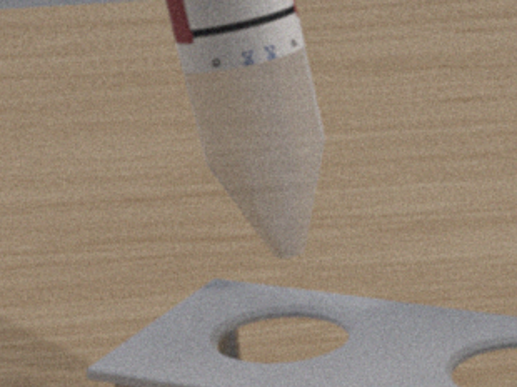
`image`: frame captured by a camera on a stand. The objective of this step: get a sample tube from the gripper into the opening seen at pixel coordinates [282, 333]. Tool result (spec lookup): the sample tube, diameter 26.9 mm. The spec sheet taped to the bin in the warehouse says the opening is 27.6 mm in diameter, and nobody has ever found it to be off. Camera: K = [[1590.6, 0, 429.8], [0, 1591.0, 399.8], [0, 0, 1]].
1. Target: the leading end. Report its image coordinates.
[289, 253]
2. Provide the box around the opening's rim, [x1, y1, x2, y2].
[215, 307, 348, 361]
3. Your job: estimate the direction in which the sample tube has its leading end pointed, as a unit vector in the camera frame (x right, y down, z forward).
[0.19, 0.91, 0.36]
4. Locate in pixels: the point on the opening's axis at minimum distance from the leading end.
[281, 321]
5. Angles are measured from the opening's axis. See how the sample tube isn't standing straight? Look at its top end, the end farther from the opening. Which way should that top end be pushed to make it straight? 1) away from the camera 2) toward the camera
2
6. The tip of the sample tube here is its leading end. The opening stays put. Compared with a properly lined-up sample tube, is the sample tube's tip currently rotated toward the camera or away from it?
The tip is rotated 5° toward the camera.
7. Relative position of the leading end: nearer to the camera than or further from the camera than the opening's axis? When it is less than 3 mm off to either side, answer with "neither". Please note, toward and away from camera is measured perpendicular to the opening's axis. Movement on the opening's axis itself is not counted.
further
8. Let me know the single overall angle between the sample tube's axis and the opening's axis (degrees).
10°
